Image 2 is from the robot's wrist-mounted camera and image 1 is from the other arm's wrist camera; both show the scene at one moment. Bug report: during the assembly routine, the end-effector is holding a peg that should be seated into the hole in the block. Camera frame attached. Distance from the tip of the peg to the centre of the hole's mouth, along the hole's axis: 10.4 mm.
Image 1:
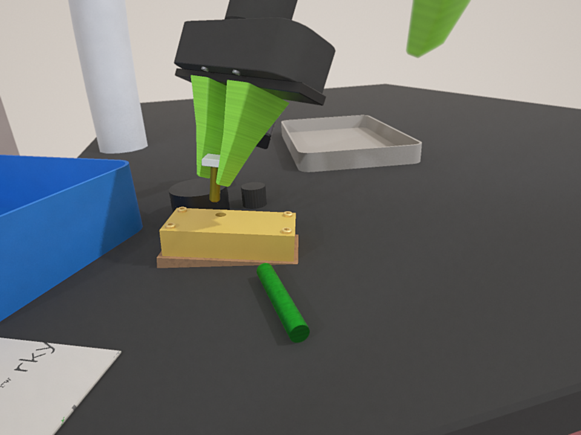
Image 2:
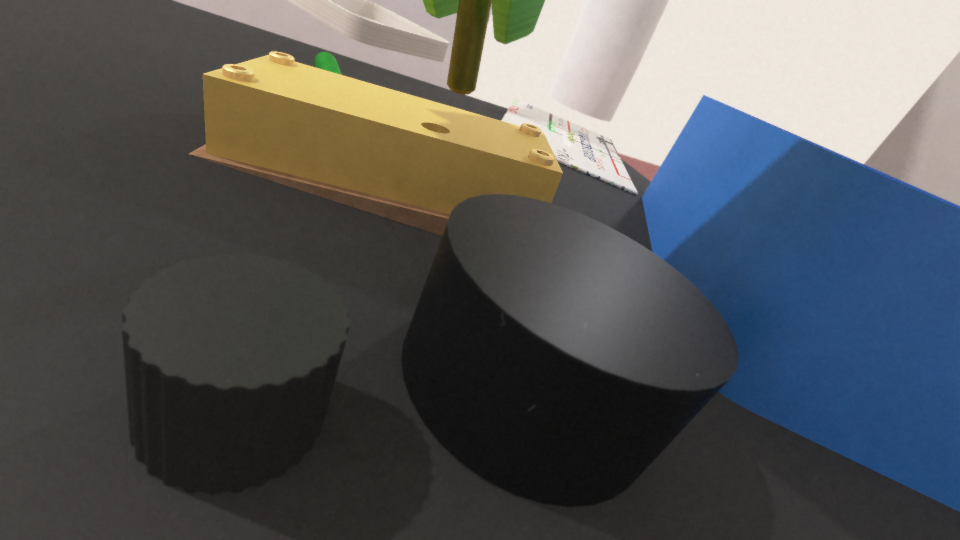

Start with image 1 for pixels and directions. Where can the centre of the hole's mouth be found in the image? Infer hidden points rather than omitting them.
(220, 214)
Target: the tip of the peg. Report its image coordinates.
(214, 201)
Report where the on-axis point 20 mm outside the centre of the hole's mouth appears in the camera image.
(219, 188)
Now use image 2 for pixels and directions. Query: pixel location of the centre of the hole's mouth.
(435, 127)
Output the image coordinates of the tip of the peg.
(460, 91)
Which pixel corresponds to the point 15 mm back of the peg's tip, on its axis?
(471, 24)
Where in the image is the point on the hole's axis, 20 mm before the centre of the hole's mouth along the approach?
(454, 45)
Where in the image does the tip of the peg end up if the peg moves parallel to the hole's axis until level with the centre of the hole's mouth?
(450, 131)
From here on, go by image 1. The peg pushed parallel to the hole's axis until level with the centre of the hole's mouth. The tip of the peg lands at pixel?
(215, 214)
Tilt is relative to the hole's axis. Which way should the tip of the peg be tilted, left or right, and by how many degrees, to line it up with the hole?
Right, 5 degrees
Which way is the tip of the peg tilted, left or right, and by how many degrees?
Left, 5 degrees
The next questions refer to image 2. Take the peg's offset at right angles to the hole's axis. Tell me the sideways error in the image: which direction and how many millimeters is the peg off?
Right, 4.0 mm
